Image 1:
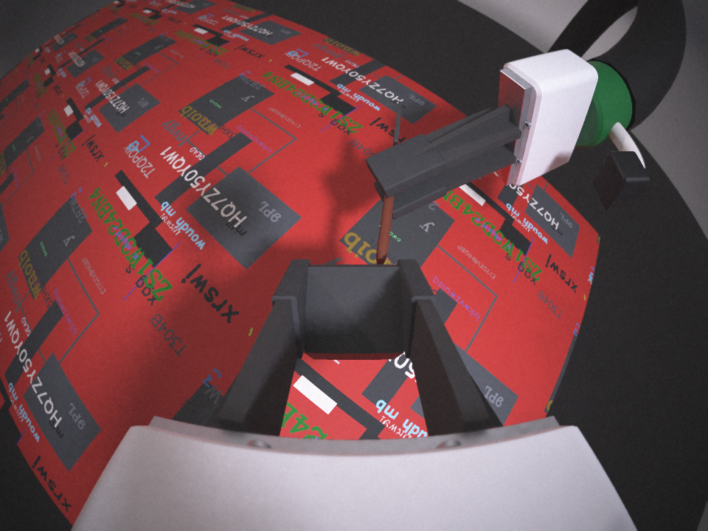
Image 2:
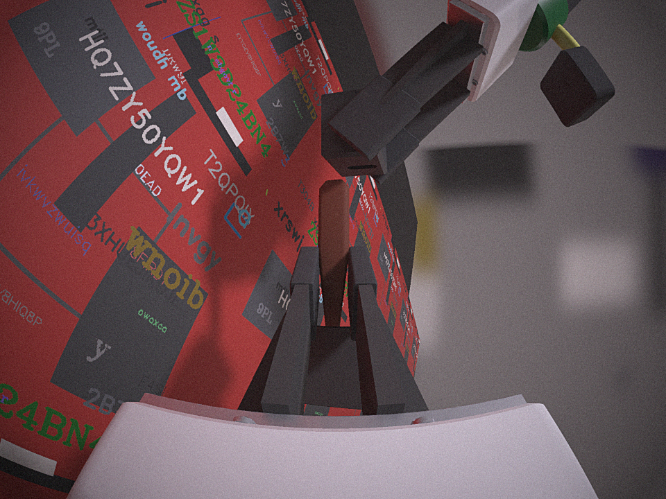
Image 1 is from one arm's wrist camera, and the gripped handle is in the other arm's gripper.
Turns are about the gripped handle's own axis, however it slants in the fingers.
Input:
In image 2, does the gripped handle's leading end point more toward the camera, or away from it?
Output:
Away

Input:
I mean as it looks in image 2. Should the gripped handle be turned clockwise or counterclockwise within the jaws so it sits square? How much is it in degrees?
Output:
15° clockwise

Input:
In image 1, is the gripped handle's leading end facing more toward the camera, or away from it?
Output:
Toward
